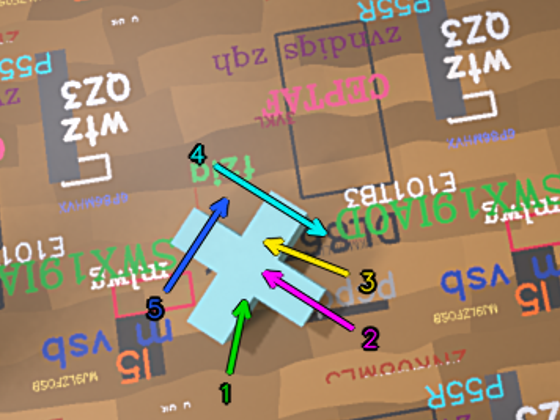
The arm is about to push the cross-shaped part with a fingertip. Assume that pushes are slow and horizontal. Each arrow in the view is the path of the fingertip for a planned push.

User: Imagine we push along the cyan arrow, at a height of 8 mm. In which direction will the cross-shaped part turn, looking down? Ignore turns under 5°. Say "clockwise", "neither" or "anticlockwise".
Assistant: clockwise
